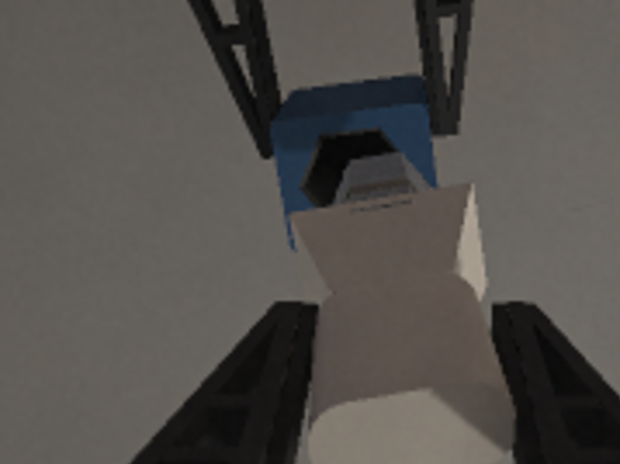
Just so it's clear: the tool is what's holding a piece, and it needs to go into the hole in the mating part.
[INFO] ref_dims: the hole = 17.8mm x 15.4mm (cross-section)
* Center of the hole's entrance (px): [357, 180]
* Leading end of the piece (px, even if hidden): [382, 197]
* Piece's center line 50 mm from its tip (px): [400, 341]
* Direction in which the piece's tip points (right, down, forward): [-0.05, -0.28, 0.96]
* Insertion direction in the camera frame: [0.01, -0.29, 0.96]
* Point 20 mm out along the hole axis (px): [350, 220]
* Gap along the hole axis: 9.4 mm
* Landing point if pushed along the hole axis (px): [383, 180]
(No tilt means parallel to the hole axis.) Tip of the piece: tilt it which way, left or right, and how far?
3° to the right
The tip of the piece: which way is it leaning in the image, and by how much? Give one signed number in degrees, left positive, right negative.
3°
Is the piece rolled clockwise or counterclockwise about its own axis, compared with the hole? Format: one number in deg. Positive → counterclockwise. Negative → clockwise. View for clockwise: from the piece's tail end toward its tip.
2
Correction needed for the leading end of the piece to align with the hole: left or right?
Left
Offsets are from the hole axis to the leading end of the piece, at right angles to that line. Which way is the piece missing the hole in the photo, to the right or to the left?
It's missing it to the right.
